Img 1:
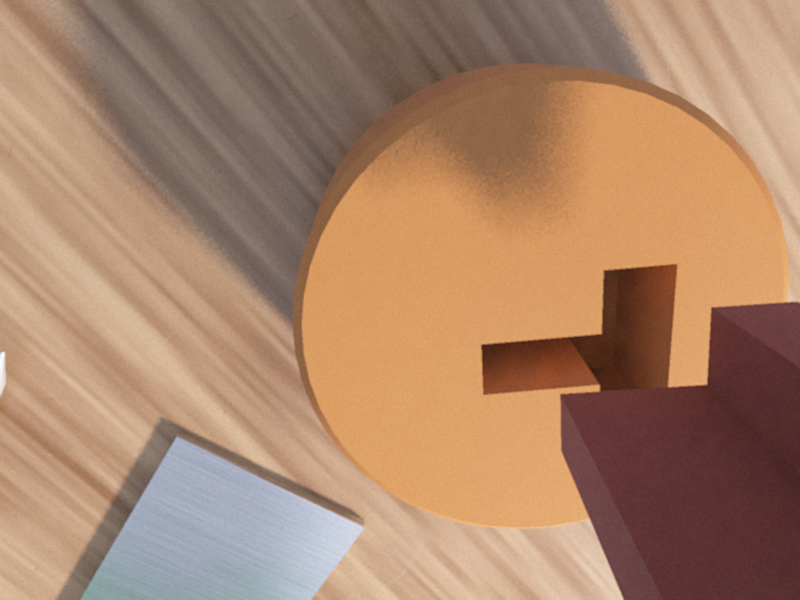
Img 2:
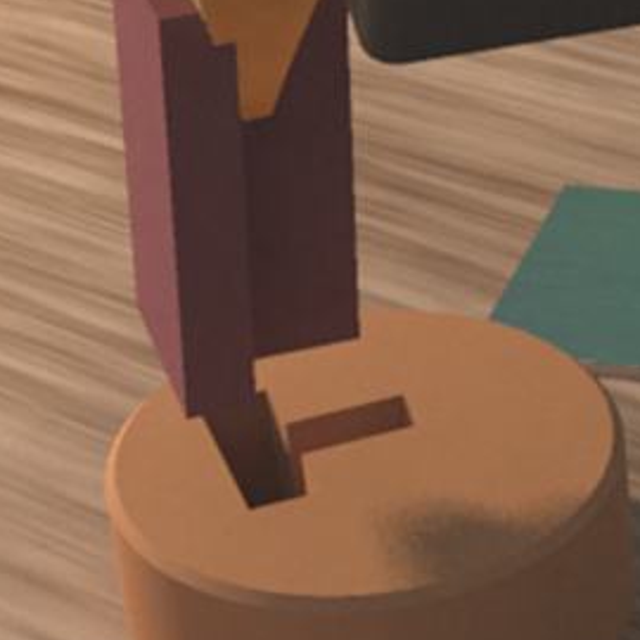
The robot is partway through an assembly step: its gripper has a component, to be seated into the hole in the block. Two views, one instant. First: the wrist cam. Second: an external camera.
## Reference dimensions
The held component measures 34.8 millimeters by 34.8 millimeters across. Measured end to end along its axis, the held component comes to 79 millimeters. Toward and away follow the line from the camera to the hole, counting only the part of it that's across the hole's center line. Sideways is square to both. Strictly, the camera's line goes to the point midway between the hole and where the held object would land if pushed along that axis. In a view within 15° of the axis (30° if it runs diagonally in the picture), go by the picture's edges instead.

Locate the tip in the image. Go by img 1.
(672, 415)
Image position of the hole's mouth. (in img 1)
(576, 361)
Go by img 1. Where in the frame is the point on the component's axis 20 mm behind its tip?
(731, 486)
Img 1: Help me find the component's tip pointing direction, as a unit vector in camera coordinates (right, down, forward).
[0.02, -0.28, 0.96]
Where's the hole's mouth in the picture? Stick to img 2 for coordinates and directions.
(317, 432)
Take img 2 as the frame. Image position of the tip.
(256, 342)
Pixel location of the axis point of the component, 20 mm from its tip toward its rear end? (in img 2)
(251, 248)
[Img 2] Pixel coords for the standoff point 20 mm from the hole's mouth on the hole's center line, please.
(304, 338)
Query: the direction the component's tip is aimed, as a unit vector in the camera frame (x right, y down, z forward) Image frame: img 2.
[0.07, 0.87, 0.49]
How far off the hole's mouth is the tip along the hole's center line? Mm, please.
22.1 mm
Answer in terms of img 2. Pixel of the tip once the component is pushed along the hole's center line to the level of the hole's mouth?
(271, 447)
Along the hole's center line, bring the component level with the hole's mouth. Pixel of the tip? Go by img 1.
(623, 354)
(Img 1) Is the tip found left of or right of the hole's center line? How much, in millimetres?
right, 7.8 mm
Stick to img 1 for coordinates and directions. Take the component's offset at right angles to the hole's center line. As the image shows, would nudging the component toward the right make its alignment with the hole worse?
Yes
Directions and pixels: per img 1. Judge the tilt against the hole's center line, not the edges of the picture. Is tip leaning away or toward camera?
away
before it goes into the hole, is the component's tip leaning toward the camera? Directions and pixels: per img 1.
no
